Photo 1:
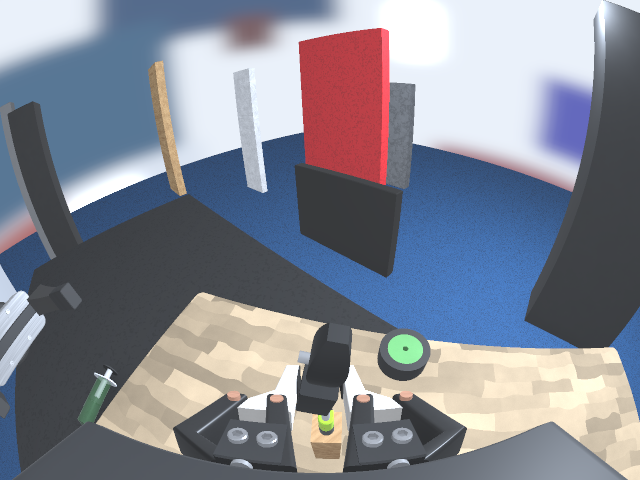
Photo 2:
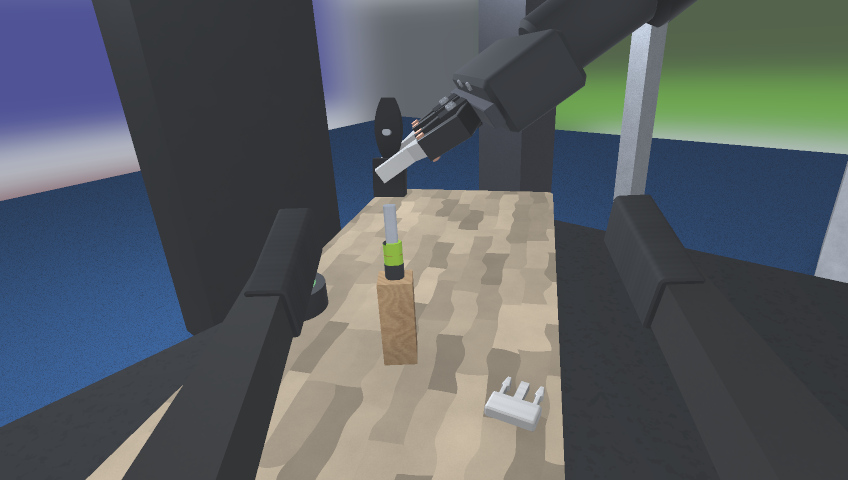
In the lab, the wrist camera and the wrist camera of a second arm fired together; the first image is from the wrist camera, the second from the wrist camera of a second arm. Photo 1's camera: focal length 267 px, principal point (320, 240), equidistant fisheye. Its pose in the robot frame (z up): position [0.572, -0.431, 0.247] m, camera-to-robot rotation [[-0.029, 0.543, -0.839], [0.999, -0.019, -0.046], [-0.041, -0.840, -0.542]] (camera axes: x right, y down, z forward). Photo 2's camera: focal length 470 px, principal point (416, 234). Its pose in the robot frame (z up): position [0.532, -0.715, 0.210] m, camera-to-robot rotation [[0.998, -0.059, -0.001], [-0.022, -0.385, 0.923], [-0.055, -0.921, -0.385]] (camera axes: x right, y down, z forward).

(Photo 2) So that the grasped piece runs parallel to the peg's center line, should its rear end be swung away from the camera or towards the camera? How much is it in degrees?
towards, 11°

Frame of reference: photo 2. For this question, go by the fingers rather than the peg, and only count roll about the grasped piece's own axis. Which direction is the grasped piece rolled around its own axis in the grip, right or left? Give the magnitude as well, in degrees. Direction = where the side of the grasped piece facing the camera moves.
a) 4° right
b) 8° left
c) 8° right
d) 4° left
b

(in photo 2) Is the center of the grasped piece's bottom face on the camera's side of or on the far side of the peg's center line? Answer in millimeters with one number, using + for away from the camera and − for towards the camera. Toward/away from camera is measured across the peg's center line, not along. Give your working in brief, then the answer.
Photo 2: lower end at (390, 195), peg at (389, 205)
Photo 1: lower end at (314, 396), peg at (324, 399)
Let g be the gap along the axis, d the offset away from photo 2's camera, and s the offset to the right in photo 2
s ≈ 1.4 mm
In photo 2 it looks 5.8 mm out along the axis: 0.95 g + 0.32 d = 5.8
In photo 1 it looks -4.9 mm across the axis (right is positive): 1.0 d - 0.03 s = -4.9
Solving: g = 7.7 mm, d = -4.9 mm
So: -4.9

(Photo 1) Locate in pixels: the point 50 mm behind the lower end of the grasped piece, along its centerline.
(334, 345)

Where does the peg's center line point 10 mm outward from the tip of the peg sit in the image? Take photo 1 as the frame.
(324, 391)

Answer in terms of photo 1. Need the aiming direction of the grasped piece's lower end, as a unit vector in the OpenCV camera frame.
[-0.15, 0.80, 0.58]

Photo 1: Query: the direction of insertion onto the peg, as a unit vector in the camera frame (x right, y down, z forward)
[0.04, 0.84, 0.54]

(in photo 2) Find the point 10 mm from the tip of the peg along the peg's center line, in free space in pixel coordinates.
(387, 189)

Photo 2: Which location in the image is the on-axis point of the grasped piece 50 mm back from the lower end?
(388, 110)

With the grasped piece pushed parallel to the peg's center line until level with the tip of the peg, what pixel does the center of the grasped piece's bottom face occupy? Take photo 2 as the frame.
(391, 207)

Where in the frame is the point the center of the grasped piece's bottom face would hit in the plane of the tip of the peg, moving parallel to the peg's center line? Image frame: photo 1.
(315, 402)
